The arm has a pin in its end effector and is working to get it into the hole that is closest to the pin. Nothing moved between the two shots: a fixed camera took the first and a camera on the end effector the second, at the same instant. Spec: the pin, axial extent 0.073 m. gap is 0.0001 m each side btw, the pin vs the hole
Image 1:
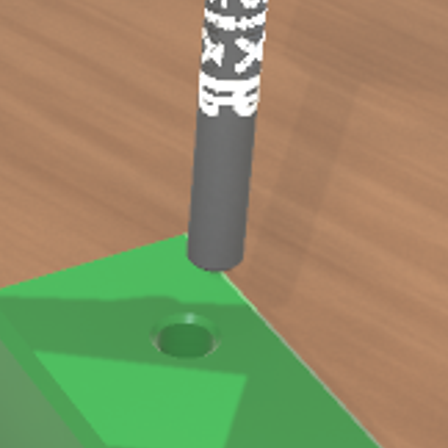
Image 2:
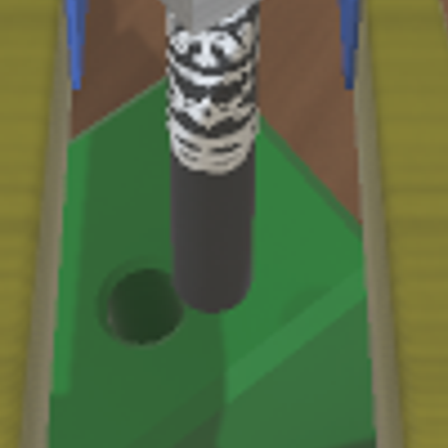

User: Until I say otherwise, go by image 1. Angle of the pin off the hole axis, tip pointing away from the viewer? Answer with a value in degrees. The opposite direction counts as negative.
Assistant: -7

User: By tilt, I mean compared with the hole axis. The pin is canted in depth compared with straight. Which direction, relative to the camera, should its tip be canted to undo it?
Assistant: Away from the camera

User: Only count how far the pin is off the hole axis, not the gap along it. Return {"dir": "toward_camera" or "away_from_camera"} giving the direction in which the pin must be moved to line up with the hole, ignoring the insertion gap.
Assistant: {"dir": "toward_camera"}

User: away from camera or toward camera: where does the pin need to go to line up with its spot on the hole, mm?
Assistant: toward camera, 7 mm
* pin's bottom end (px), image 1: [214, 260]
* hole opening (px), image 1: [185, 335]
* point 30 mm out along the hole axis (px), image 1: [197, 145]
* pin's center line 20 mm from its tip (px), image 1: [225, 124]
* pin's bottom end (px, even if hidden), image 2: [212, 279]
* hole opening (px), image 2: [144, 300]
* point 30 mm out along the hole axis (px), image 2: [98, 115]
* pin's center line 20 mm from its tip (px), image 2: [212, 154]
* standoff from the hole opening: 0.7 cm
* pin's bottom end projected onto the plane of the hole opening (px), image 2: [220, 320]
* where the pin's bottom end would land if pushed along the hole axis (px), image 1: [211, 303]

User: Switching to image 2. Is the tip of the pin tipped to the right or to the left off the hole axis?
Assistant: left

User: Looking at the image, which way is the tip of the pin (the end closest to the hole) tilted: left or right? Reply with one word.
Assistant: left

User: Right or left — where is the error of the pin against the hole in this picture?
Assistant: Right

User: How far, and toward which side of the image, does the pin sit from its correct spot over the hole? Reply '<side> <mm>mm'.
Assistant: right 7mm
